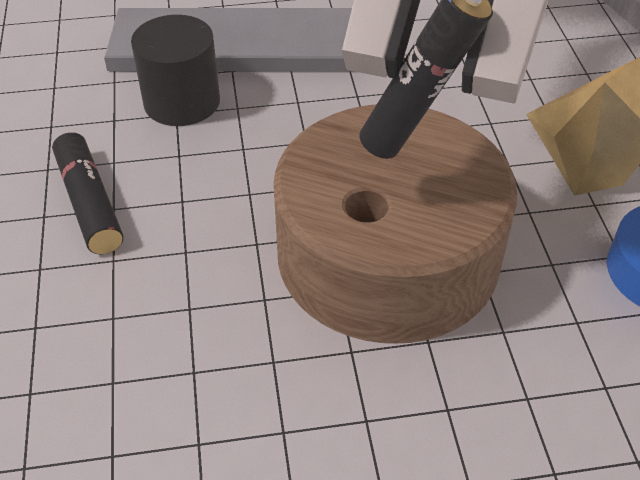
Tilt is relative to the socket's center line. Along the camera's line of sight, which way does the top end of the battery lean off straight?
Toward the camera
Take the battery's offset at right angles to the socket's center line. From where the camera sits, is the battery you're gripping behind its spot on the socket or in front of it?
Behind
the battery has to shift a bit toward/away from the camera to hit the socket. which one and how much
toward, 3.0 mm
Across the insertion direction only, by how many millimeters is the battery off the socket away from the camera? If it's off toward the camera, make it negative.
+3.0 mm
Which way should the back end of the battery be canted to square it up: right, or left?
It should be canted left.
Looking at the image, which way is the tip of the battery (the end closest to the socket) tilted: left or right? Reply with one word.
left
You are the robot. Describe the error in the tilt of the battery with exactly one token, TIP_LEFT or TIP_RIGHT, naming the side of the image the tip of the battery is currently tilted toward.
TIP_LEFT
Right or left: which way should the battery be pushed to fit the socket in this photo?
It should be pushed to the left.
